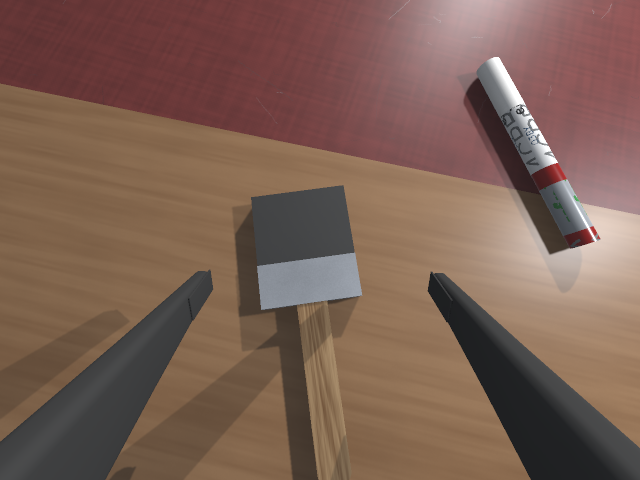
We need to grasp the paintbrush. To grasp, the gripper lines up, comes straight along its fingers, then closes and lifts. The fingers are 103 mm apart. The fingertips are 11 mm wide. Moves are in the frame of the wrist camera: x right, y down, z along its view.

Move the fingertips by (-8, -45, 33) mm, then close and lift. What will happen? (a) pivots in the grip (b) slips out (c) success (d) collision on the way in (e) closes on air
e
